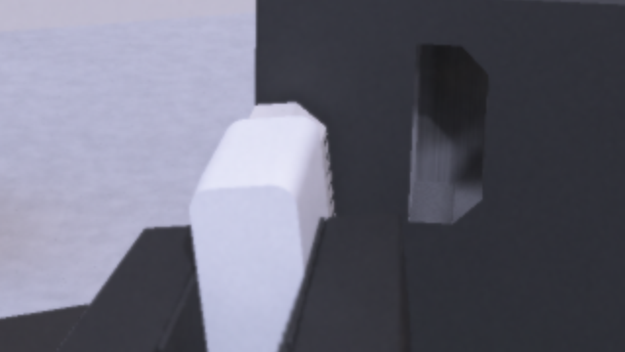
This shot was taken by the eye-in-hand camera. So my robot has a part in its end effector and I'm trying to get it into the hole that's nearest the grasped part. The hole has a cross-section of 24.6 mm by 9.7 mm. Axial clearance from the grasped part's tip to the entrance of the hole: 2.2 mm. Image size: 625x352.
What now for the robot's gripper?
Roll the part 7 deg clockwise, as seen from its rear end. Move the part 18 mm right and 11 mm closer to the camera. Then slide it straight in.
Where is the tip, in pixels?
(299,188)
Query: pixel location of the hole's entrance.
(449,136)
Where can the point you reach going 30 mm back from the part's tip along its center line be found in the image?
(268,279)
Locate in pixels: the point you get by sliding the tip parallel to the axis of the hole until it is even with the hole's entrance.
(301,183)
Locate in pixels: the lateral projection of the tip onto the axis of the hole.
(448,141)
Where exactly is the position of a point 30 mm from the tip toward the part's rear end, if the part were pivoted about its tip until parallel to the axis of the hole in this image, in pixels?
(263,282)
